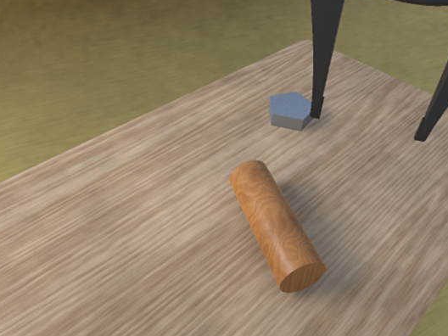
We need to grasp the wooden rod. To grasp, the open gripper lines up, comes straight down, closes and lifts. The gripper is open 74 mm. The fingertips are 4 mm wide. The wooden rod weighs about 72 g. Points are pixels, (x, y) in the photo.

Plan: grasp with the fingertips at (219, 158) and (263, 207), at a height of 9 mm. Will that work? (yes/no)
no
